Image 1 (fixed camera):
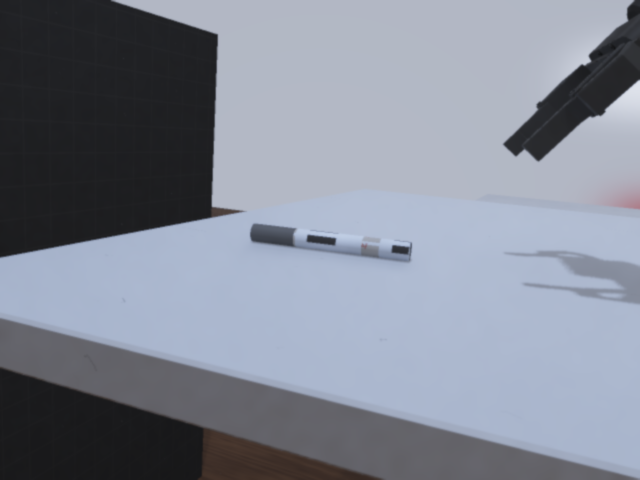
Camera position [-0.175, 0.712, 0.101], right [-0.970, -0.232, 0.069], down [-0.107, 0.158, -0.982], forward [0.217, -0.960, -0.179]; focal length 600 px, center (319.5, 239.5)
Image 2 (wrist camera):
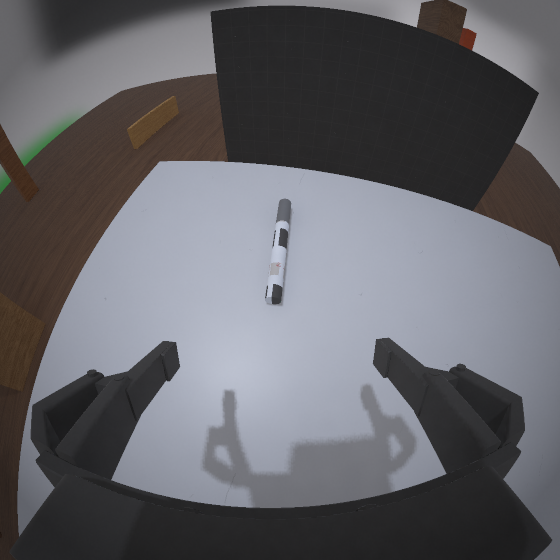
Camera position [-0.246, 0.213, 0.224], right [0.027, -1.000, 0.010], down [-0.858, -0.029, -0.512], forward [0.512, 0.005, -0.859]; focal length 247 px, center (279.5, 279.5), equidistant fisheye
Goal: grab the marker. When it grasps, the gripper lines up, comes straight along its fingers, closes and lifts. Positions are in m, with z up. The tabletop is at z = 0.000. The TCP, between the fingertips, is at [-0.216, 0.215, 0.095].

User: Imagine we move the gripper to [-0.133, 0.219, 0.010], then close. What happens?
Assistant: It's held firmly, and lifts cleanly.
